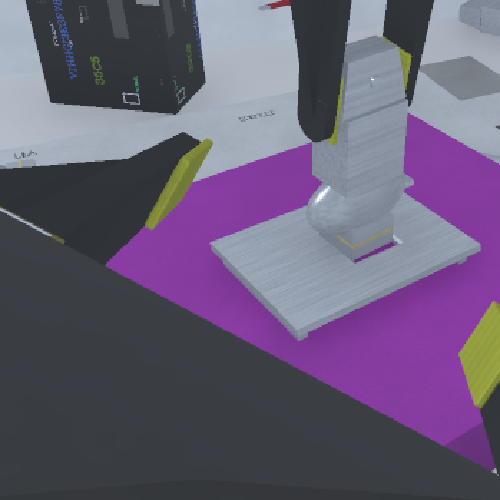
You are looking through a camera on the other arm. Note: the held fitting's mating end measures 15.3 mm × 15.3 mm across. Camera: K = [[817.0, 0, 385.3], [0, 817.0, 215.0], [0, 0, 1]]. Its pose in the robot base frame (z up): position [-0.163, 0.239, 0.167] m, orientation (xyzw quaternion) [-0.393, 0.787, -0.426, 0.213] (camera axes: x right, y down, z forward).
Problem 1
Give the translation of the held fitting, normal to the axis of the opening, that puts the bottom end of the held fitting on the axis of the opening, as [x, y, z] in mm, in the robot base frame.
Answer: [0.0, -2.3, 0.0]

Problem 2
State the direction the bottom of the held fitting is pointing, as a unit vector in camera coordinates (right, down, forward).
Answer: [-0.05, 0.81, 0.58]

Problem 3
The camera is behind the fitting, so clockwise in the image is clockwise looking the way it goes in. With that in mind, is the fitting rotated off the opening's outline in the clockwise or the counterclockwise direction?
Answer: It's rotated off in the counterclockwise direction.

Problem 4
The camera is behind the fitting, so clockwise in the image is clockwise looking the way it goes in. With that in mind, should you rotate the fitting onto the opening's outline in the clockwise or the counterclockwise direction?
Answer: Rotate it in the clockwise direction.

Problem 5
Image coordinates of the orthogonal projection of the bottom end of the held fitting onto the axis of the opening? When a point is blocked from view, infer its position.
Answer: (361, 236)

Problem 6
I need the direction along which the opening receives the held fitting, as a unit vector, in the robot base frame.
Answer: [0.00, 0.00, -1.00]

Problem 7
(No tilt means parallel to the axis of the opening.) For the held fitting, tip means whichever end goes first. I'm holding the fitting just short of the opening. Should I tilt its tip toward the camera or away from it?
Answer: Toward the camera.

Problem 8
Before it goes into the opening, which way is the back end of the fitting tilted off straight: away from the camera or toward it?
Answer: The back end is tilted 2° toward the camera.

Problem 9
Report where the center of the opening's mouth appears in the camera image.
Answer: (362, 238)

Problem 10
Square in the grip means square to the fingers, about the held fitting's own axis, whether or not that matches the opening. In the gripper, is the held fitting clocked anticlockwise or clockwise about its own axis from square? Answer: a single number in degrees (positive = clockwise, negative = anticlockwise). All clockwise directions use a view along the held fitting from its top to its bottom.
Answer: 0

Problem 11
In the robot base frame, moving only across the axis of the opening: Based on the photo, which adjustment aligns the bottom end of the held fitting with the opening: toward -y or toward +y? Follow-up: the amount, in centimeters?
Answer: 0.23 cm -y

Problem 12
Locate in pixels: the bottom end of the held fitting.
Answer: (355, 239)

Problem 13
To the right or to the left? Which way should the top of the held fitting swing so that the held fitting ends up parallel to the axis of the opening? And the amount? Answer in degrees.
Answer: 3° left

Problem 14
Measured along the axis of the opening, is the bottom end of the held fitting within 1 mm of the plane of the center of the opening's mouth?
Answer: Yes

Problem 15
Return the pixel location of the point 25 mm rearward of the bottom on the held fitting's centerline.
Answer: (358, 168)

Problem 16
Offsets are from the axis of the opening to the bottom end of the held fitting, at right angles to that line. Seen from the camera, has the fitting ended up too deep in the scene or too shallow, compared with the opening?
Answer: Too shallow

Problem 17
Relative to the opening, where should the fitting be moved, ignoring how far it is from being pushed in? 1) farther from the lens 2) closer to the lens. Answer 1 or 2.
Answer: 1
